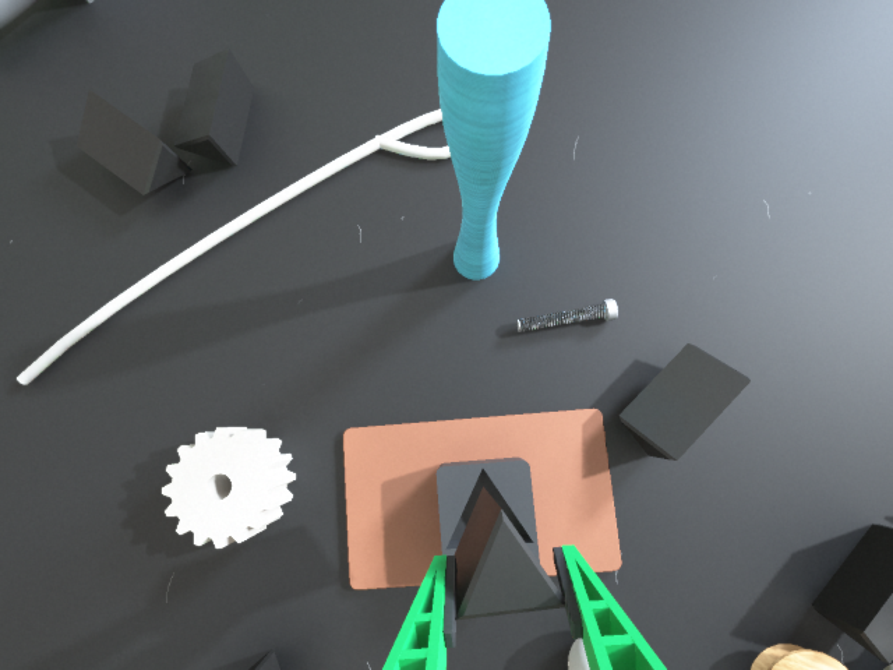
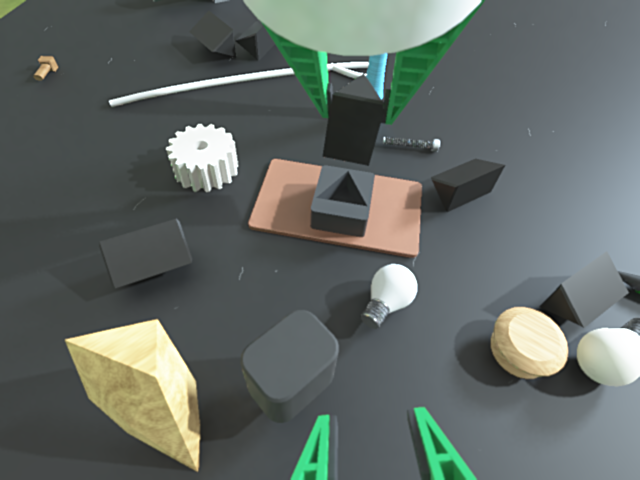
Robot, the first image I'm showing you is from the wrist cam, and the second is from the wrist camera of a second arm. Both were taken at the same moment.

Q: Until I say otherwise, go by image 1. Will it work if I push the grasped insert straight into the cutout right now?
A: Not yet. Swing the grasped insert's tail end 3.8° left, pivoting on its tip. Then guide it straight in.
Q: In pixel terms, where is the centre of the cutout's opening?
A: x=487, y=519
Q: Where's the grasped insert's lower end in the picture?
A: x=488, y=536
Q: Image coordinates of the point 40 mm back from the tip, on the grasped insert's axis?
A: x=506, y=573
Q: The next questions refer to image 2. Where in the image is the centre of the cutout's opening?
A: x=344, y=191
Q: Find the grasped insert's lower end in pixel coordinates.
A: x=347, y=153
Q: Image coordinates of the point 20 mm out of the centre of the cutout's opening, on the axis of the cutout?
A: x=346, y=168
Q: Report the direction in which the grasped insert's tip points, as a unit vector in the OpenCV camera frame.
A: [-0.11, 0.59, 0.80]
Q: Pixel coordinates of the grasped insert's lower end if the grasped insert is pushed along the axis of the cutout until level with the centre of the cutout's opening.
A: x=342, y=190
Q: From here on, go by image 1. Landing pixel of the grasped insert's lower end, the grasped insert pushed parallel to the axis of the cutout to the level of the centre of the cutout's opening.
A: x=484, y=518
